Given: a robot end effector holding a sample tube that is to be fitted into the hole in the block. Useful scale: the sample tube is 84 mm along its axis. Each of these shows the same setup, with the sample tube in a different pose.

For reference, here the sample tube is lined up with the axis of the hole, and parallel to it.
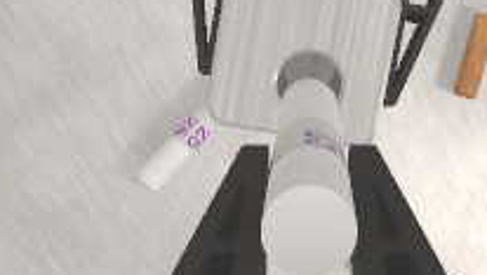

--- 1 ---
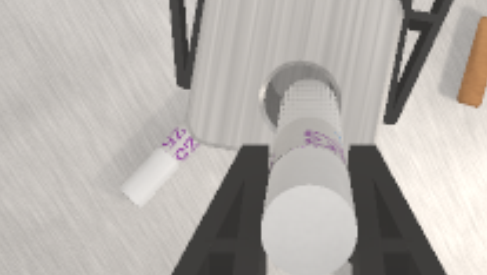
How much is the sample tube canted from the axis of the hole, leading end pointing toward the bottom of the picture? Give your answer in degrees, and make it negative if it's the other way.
0
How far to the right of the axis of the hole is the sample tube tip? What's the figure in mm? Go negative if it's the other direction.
1.7
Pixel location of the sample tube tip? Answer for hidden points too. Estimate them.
(309, 105)
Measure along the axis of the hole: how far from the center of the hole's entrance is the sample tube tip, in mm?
Can't tell exactly when looking along the axis: about 0 to 9 mm. A side view would settle it.

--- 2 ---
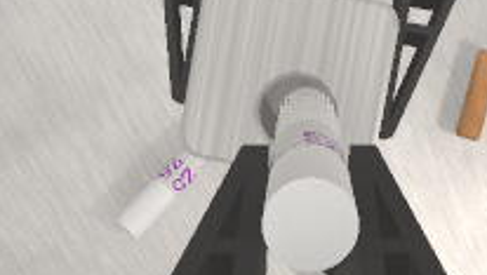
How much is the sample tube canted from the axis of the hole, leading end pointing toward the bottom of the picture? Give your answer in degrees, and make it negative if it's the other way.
-1
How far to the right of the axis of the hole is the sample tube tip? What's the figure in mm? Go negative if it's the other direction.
2.1
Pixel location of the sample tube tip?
(306, 114)
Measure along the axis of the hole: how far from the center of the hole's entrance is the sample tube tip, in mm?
Can't tell exactly when looking along the axis: about 0 to 7 mm. A side view would settle it.

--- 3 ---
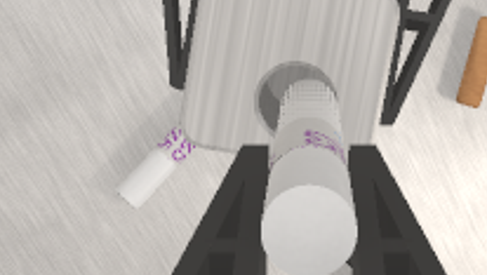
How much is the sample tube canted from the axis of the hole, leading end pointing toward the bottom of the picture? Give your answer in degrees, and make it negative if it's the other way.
0
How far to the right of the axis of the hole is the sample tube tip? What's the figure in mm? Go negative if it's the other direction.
2.6
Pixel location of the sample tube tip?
(309, 105)
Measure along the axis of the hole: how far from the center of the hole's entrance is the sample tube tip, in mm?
Can't tell exactly when looking along the axis: about 0 to 6 mm. A side view would settle it.

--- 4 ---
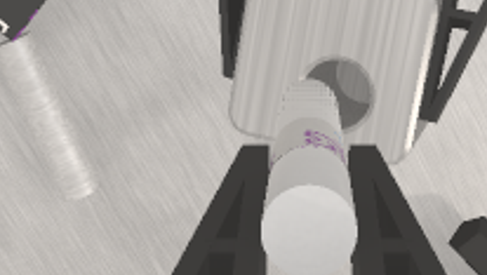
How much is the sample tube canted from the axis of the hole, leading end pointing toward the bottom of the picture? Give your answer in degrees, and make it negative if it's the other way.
-1
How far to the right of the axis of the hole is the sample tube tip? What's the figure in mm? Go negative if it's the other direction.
-3.3
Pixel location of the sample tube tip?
(309, 105)
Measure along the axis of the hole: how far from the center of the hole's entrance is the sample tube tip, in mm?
Can't tell exactly when looking along the axis: about 0 to 15 mm. A side view would settle it.

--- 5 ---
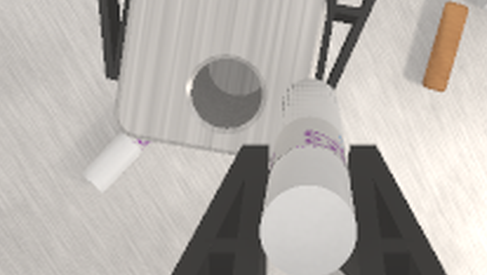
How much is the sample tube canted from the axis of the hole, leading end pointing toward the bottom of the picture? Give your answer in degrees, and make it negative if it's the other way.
1
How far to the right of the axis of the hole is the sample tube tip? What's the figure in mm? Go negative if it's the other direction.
16.5
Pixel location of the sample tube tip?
(310, 105)
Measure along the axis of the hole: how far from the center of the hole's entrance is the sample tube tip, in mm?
Can't tell exactly when looking along the axis: about 0 to 13 mm. A side view would settle it.

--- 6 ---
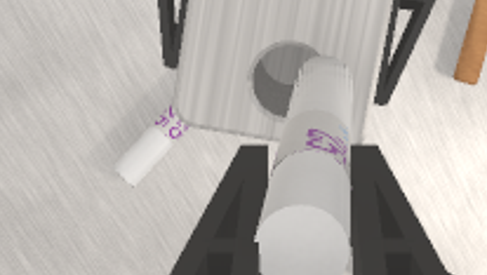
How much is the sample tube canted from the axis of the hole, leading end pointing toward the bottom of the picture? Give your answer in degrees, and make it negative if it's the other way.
-3
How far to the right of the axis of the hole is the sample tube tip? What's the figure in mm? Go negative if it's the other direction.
6.6
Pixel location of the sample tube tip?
(324, 82)
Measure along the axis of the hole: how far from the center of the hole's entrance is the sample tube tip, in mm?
Can't tell exactly when looking along the axis: about 0 to 6 mm. A side view would settle it.

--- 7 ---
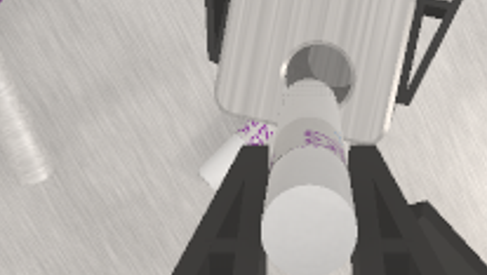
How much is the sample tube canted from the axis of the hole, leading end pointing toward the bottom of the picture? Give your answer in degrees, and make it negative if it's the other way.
-1
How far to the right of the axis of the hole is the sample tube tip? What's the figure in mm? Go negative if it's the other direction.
0.8
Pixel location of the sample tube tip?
(309, 105)
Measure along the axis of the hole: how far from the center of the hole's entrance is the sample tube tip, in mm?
Can't tell exactly when looking along the axis: about 3 to 26 mm. A side view would settle it.
